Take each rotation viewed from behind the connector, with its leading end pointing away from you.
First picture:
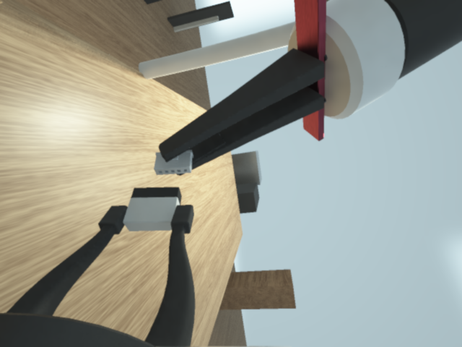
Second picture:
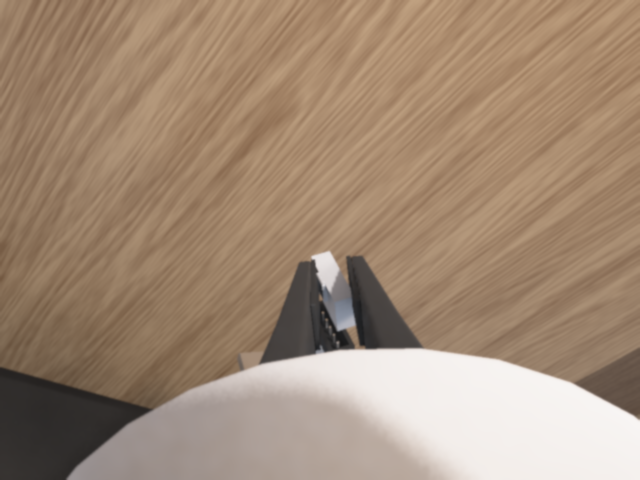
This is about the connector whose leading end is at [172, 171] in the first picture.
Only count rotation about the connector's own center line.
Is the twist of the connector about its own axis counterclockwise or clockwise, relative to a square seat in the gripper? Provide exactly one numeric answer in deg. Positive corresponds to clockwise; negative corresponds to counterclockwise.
-15

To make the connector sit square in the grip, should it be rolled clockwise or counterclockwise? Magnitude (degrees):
15° clockwise

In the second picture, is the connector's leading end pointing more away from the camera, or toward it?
Away
